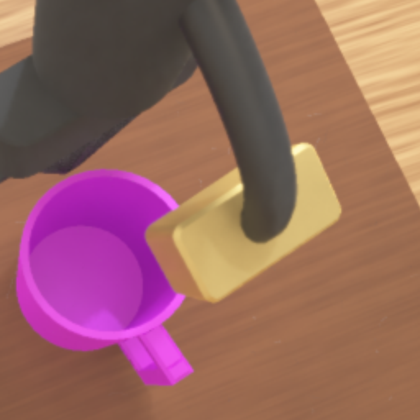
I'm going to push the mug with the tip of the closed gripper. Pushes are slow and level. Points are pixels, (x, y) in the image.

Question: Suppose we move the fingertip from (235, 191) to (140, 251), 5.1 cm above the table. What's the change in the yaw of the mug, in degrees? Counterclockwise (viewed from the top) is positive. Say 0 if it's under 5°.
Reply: 0

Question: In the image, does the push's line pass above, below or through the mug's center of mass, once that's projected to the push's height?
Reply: Through it

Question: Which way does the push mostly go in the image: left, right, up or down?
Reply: left
